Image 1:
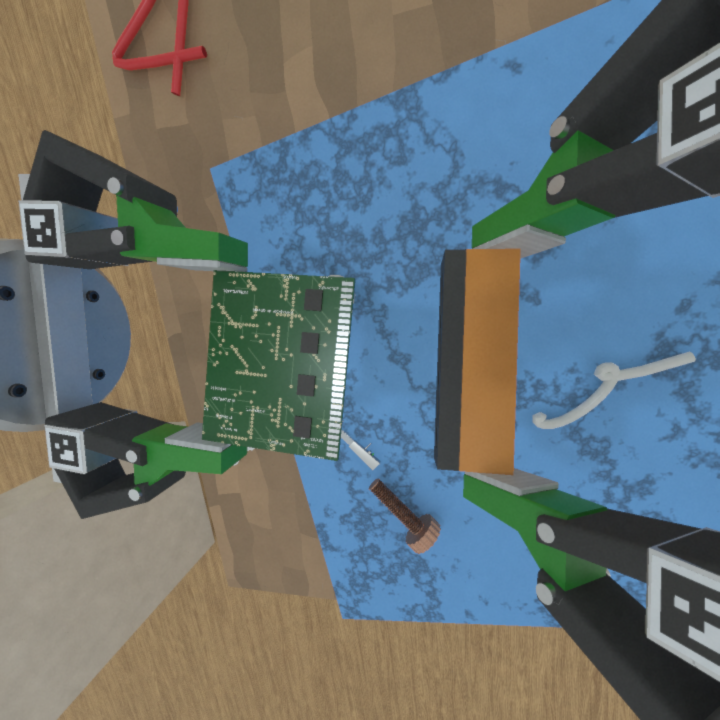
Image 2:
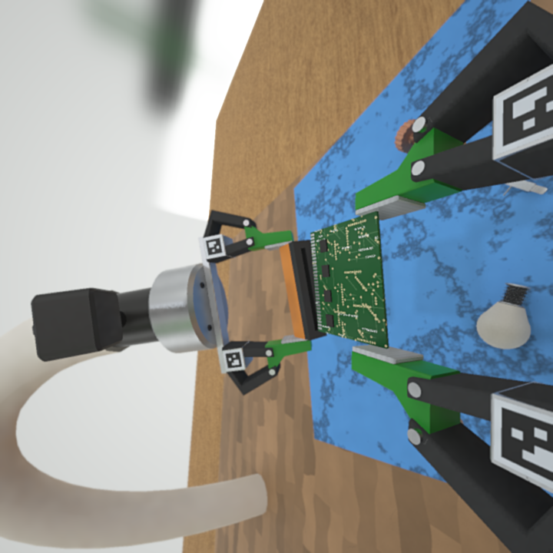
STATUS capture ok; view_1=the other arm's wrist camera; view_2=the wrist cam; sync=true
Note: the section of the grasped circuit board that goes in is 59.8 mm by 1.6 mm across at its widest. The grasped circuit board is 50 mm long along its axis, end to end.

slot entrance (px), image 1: (439, 359)
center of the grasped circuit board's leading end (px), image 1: (346, 370)
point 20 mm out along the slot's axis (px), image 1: (383, 358)
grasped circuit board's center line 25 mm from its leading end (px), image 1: (275, 363)
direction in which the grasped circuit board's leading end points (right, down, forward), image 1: [0.98, 0.10, -0.18]
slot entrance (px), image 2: (310, 289)
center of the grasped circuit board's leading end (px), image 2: (315, 282)
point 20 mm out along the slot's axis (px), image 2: (325, 287)
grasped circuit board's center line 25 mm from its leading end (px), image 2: (343, 281)
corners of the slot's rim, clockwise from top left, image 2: (300, 248), (305, 247), (319, 329), (315, 331)
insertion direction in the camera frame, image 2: [-0.41, 0.07, 0.91]
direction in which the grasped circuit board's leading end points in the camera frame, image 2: [-0.45, 0.01, 0.89]
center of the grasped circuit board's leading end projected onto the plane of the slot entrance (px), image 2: (292, 285)
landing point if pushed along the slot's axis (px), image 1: (442, 374)
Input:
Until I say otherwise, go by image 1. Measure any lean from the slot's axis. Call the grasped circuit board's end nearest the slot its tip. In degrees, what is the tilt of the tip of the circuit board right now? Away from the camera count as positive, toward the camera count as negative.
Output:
-2°
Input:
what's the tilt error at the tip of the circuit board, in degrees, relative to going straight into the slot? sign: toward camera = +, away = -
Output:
+2°
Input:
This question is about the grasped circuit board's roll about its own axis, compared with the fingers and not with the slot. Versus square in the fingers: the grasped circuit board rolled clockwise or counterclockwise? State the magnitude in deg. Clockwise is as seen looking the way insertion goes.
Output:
8° counterclockwise
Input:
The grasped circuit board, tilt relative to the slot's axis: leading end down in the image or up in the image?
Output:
down
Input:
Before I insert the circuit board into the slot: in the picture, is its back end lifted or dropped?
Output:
Lifted
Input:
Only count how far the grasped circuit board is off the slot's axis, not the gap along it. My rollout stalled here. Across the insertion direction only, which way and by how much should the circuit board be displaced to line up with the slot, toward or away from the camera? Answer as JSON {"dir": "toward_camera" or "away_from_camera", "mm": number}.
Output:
{"dir": "away_from_camera", "mm": 14}
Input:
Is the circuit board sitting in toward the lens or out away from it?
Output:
in
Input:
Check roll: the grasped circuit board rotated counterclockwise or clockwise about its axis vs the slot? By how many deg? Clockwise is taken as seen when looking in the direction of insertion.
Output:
3° clockwise
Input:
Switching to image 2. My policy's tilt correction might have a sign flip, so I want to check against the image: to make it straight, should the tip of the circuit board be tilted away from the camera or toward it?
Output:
The tip should be tilted away from the camera.
